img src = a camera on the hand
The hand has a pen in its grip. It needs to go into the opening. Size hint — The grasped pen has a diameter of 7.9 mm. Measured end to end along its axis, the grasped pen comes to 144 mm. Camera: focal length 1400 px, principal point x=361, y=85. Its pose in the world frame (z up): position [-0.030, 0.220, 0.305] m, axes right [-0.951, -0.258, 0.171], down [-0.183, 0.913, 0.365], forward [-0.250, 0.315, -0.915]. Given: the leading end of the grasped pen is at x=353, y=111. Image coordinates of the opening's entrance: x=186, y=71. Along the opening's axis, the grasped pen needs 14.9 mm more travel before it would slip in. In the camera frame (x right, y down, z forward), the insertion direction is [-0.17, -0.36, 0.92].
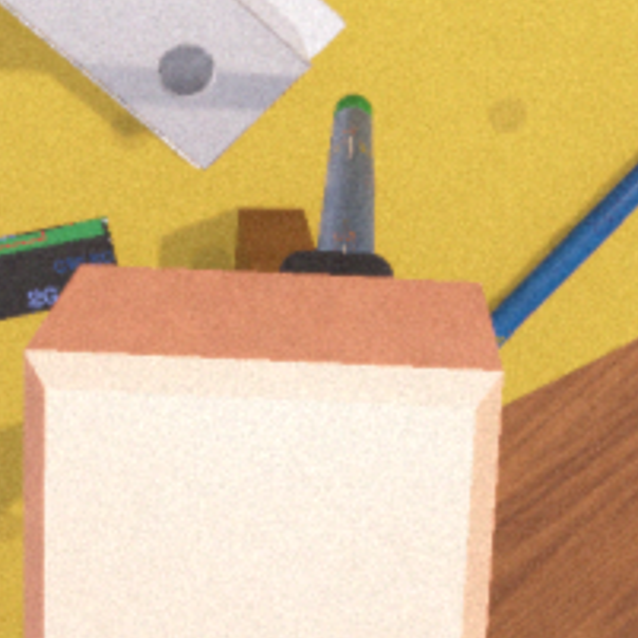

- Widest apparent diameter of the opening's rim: 54 px
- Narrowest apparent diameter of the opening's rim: 50 px
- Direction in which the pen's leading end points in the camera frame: [0.01, -0.18, 0.98]
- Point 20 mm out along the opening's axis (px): x=192, y=108
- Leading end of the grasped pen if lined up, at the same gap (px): x=190, y=98
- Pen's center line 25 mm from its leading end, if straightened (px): x=375, y=163
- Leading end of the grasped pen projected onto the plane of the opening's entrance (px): x=342, y=85
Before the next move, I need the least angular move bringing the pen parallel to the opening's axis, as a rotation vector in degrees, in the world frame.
[-9, -13, 0]
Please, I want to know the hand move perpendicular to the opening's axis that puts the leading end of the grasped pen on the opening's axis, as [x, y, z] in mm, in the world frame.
[32.9, 3.6, 0.0]
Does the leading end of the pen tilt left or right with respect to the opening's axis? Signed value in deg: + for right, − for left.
+7
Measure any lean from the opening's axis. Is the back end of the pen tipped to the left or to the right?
left
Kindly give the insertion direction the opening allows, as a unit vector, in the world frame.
[0.00, 0.00, -1.00]
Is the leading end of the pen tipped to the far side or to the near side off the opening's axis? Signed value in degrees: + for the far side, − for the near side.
+14
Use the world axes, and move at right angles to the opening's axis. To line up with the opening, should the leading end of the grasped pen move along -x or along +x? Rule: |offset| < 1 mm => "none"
+x
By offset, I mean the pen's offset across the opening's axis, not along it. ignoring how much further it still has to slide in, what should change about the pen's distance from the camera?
make it closer
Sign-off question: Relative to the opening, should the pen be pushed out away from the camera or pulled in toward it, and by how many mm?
In toward the camera, 13.0 mm
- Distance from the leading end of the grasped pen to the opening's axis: 33.1 mm
